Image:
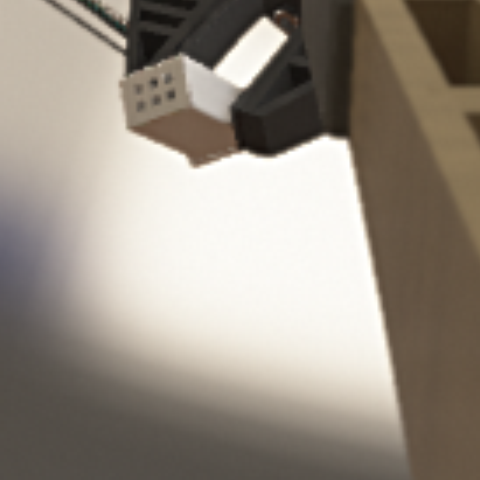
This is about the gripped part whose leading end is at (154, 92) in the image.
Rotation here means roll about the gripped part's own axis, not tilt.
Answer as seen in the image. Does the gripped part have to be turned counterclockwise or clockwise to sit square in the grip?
Clockwise
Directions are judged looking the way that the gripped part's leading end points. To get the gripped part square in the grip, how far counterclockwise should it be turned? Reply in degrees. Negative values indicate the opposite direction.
31
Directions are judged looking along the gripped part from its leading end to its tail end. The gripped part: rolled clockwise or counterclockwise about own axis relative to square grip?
Counterclockwise
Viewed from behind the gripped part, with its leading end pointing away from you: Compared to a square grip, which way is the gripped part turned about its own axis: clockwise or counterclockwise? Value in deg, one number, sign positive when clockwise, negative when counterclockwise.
31
